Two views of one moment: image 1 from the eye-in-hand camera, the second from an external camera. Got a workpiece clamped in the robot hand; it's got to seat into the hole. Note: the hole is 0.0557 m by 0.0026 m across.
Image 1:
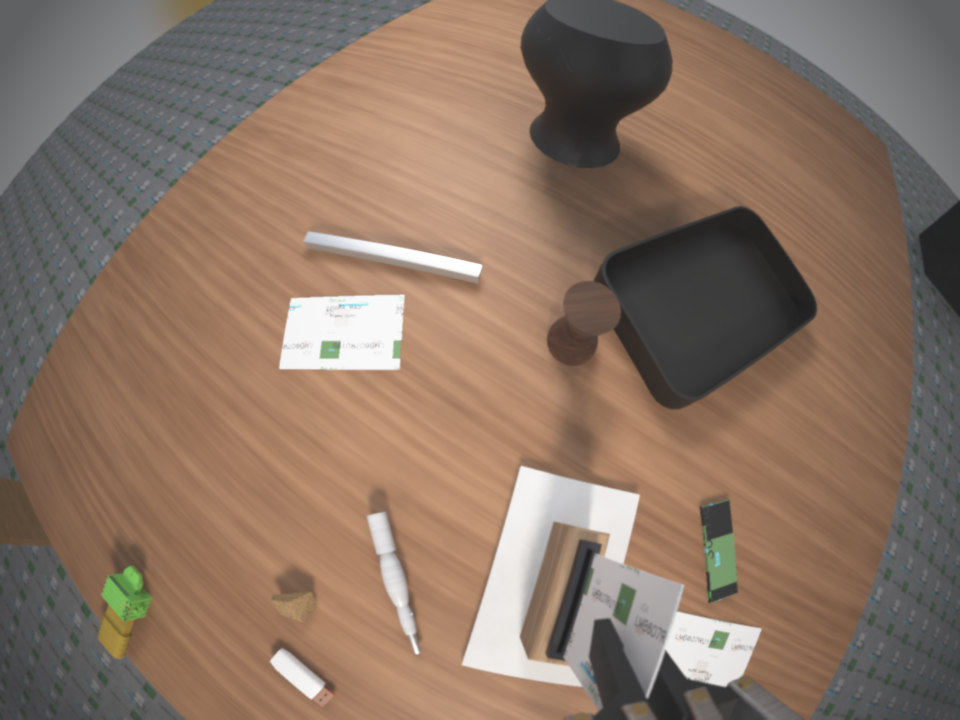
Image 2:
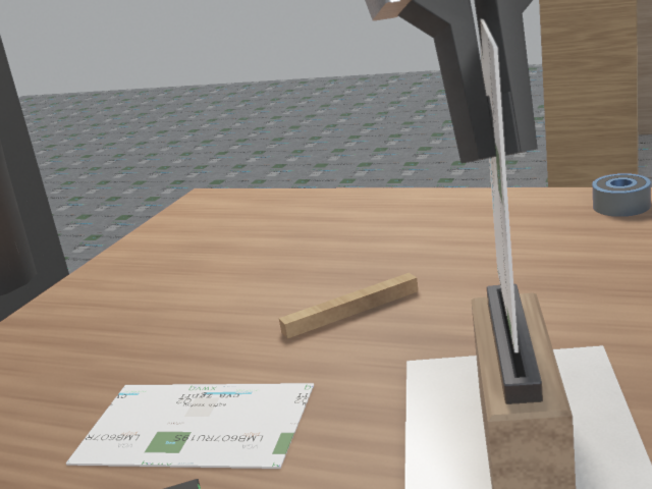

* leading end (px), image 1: (580, 606)
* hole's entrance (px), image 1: (575, 602)
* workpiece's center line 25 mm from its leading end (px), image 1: (595, 620)
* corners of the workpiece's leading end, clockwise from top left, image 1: (594, 556), (596, 556), (566, 654), (564, 654)
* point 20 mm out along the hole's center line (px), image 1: (586, 612)
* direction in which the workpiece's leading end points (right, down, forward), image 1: [-0.02, 0.33, 0.94]
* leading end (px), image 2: (506, 308)
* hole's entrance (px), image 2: (511, 328)
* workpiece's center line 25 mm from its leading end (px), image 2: (501, 234)
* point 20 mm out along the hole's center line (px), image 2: (506, 270)
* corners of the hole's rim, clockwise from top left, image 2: (498, 289), (506, 288), (526, 375), (516, 376)
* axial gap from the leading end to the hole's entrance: 7.1 mm
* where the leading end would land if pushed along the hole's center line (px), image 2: (508, 328)
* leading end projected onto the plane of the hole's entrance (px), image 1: (576, 603)

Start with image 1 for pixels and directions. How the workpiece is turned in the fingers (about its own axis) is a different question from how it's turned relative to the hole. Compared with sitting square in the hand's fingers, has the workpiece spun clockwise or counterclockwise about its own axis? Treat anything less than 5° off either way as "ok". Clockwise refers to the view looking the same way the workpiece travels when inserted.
clockwise
